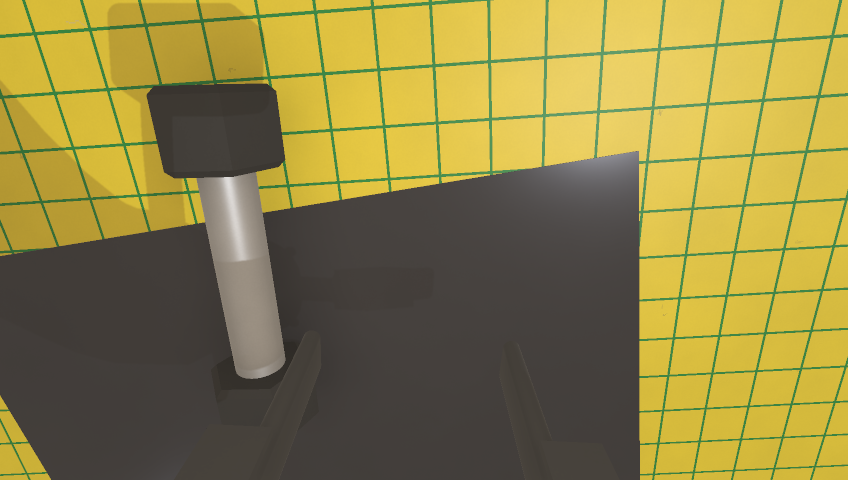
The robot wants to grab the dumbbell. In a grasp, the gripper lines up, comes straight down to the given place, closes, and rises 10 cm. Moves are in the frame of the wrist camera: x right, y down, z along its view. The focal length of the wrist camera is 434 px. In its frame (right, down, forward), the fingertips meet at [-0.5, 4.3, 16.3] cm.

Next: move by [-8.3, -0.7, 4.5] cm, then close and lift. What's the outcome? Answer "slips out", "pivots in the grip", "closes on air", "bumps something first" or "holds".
slips out
